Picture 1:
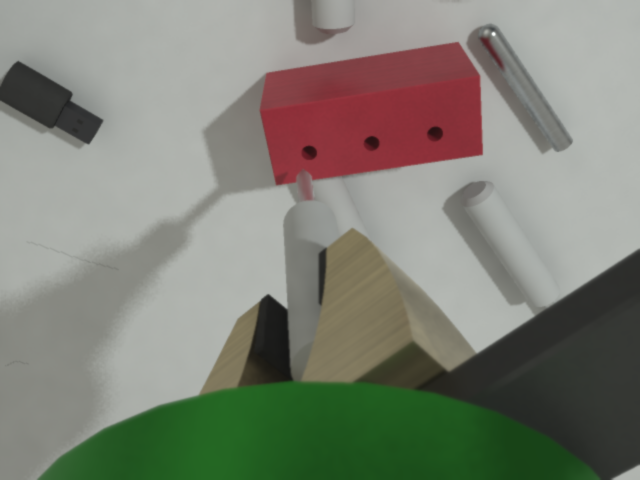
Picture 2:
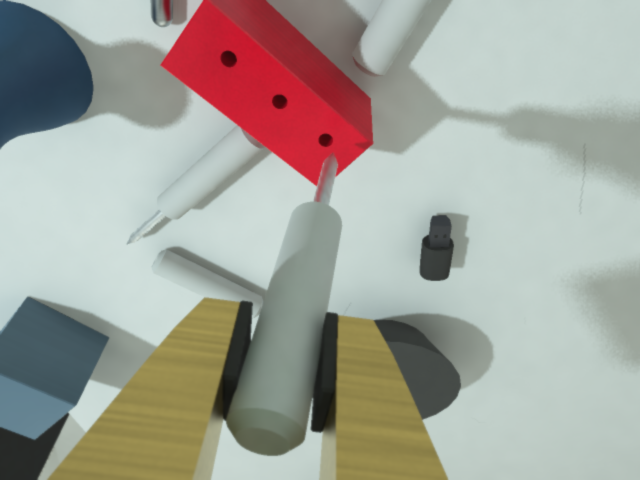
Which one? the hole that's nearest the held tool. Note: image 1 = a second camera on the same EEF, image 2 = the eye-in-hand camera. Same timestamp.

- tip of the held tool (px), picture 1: x=302, y=169
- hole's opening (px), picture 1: x=309, y=152
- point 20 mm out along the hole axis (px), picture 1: x=308, y=185
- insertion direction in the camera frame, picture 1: [-0.01, -0.53, 0.85]
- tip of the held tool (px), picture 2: x=333, y=153
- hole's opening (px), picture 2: x=325, y=140
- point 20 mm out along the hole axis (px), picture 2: x=322, y=176
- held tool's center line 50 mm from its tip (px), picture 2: x=304, y=271
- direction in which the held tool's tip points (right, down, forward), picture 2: [0.15, -0.64, 0.75]
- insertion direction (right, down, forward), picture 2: [0.07, -0.66, 0.75]
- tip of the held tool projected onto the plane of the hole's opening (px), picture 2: x=334, y=141
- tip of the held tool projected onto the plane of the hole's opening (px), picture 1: x=303, y=158
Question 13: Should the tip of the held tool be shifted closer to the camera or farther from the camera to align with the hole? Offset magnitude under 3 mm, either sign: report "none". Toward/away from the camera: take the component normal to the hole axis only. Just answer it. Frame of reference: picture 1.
none
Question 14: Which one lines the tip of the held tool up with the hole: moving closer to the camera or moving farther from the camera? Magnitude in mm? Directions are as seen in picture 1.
closer, 1.9 mm
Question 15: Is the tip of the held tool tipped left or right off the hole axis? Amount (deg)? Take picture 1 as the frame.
left, 4°
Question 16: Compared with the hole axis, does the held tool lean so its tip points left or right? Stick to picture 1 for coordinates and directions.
left
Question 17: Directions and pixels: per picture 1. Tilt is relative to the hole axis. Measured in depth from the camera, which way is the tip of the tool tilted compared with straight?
Away from the camera
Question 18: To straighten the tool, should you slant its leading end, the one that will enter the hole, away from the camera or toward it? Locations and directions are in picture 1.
toward
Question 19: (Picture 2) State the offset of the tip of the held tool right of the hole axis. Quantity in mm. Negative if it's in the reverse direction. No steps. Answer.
2.5
